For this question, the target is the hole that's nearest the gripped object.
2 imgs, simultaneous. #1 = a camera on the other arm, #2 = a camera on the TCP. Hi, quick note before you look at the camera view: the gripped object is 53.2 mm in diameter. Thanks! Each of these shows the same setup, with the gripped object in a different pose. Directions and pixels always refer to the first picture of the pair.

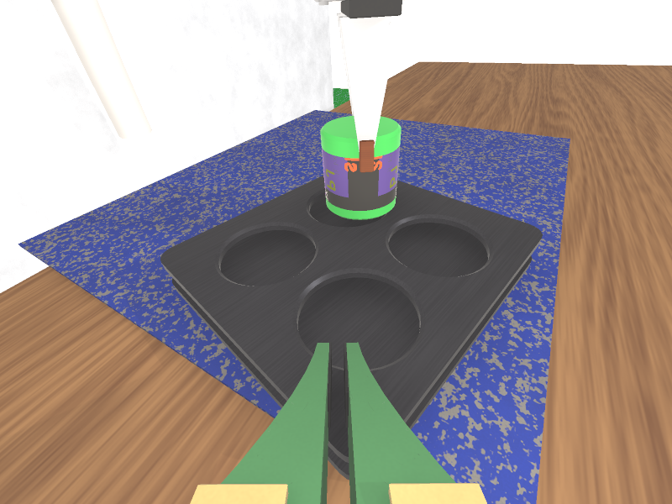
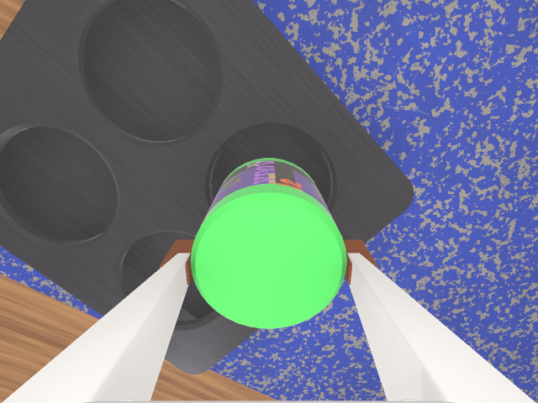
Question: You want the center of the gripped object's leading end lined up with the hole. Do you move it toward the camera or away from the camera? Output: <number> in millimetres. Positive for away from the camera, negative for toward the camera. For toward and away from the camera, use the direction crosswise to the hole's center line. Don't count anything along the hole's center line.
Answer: 0.7
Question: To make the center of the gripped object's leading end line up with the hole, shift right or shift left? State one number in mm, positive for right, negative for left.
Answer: -9.4
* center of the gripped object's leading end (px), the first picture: [360, 202]
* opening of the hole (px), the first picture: [348, 203]

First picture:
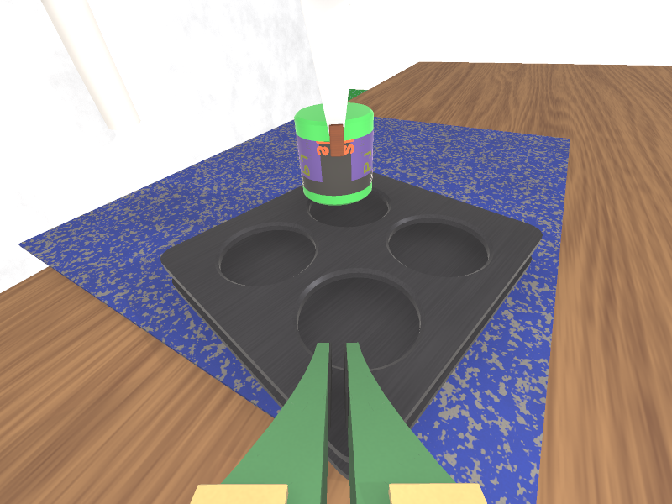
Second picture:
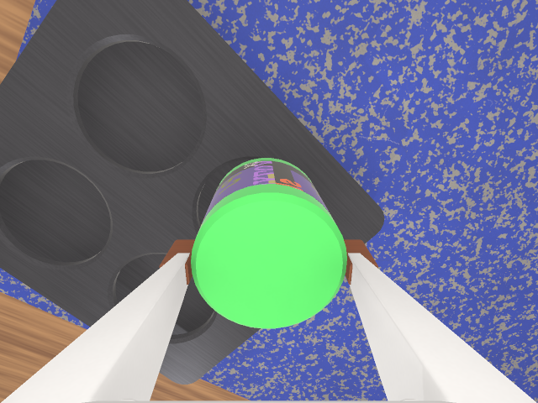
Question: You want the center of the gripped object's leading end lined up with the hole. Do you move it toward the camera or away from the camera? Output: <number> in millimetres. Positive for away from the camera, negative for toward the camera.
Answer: -6.9
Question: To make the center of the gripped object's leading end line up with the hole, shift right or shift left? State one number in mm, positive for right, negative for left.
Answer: 7.9
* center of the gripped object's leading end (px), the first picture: [337, 189]
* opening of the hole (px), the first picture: [348, 203]

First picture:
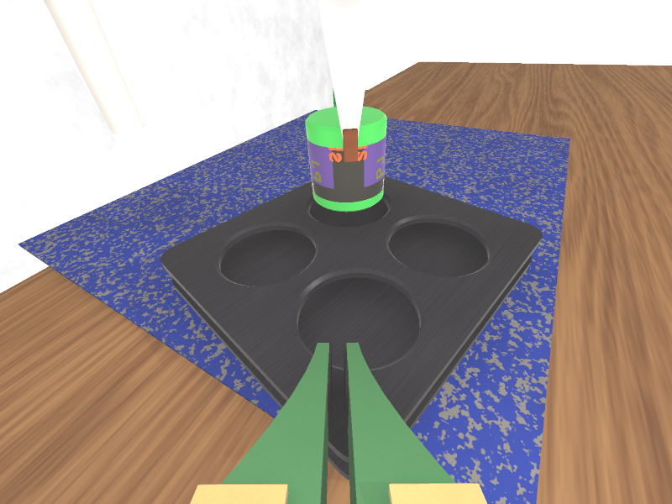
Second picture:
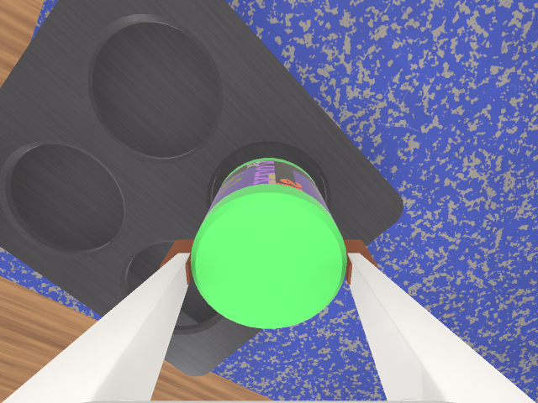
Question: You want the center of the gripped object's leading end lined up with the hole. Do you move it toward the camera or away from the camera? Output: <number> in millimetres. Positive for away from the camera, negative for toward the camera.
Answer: 0.0
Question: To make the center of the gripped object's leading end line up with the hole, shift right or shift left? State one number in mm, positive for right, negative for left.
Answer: 0.0
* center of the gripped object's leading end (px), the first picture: [348, 195]
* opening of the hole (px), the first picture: [348, 203]

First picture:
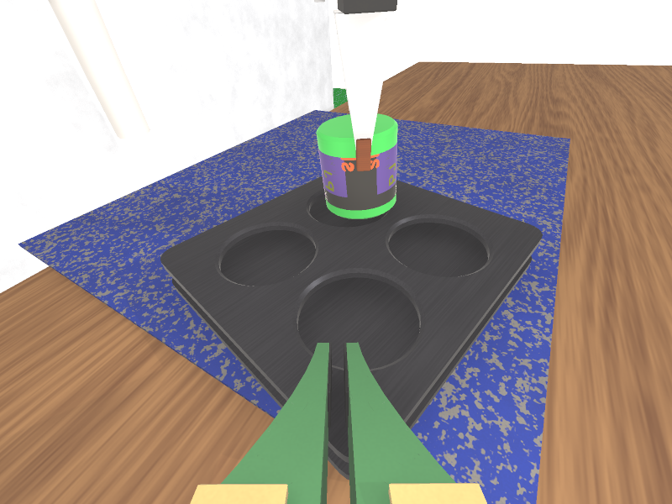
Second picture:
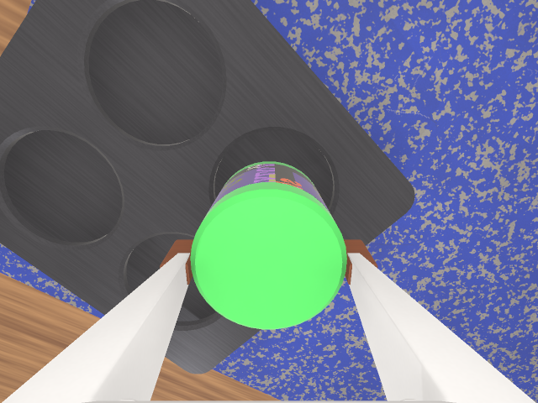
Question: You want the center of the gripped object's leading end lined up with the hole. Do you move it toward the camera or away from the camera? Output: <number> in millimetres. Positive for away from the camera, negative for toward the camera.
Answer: 1.8
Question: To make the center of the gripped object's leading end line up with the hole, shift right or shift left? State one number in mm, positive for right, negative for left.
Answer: -9.6
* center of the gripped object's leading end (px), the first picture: [360, 201]
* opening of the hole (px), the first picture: [348, 203]

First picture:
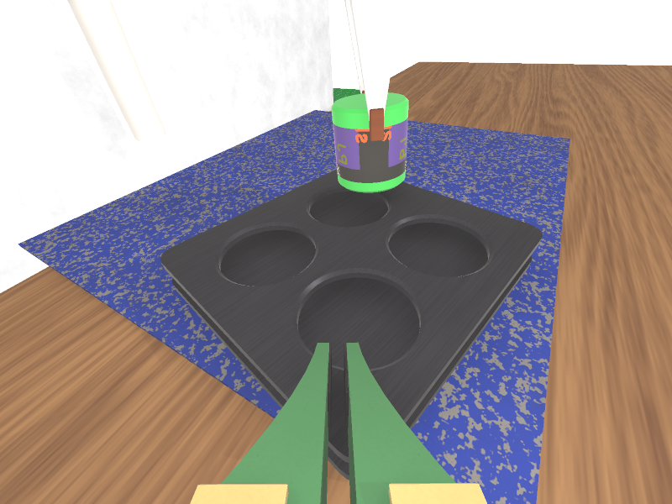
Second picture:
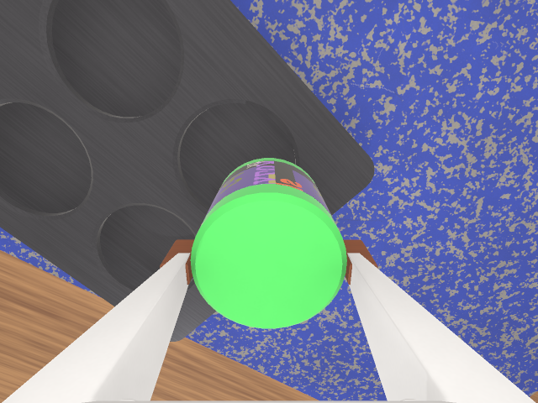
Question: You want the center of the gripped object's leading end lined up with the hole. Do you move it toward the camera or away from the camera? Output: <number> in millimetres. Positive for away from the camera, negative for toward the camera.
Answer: -18.8
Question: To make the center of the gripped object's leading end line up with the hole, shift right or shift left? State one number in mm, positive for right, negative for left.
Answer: -18.0
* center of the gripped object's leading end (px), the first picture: [371, 178]
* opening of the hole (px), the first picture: [348, 203]

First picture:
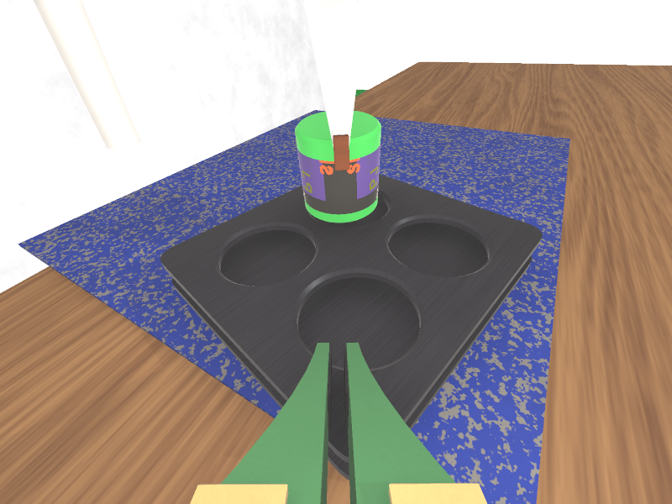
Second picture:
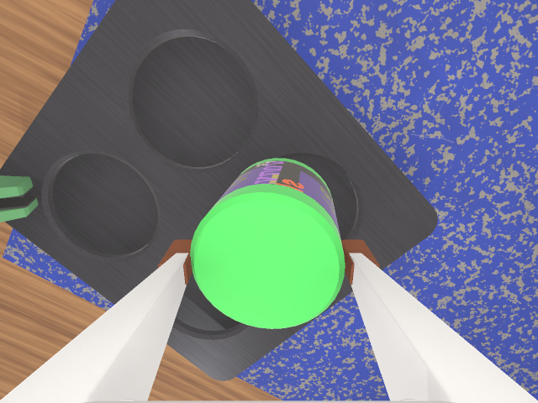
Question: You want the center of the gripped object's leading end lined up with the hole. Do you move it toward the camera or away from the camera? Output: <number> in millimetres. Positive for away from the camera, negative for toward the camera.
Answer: 10.7
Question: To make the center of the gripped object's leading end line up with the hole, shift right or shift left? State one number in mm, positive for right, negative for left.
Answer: 5.4
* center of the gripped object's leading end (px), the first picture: [341, 202]
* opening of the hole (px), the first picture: [348, 203]
